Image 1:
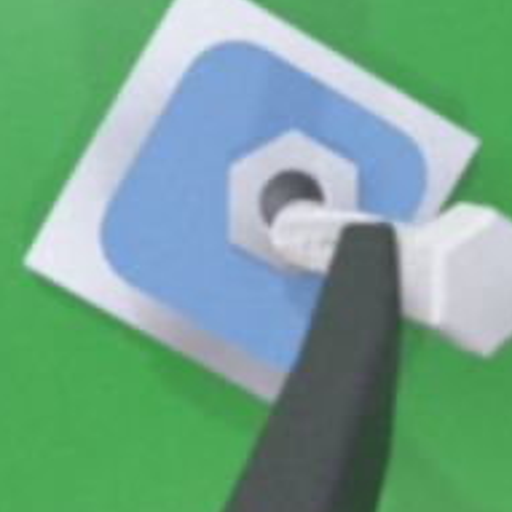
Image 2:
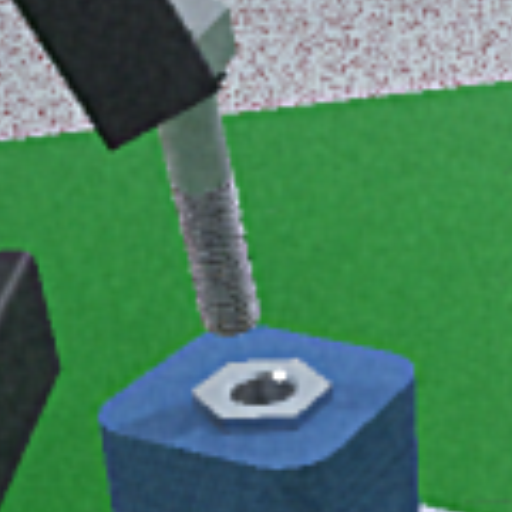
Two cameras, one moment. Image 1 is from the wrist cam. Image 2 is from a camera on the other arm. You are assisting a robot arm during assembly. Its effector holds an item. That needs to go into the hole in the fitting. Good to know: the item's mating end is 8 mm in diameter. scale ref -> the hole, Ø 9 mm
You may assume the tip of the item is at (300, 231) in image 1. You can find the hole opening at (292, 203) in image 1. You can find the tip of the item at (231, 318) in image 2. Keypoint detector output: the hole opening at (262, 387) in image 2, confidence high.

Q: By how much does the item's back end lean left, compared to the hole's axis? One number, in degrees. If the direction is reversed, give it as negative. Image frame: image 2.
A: +5
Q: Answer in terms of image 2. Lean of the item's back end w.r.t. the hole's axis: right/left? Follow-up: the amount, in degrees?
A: Left, 5 deg
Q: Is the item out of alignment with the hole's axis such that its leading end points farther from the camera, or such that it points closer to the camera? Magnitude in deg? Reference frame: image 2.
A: Farther, 17 deg
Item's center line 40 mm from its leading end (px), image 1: (448, 272)
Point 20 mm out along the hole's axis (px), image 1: (305, 207)
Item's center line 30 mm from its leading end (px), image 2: (193, 141)
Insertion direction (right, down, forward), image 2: [-0.02, 0.88, 0.47]
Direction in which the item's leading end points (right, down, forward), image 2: [-0.01, 0.70, 0.71]
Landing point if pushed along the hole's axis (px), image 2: (238, 389)
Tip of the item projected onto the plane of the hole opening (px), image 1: (293, 227)
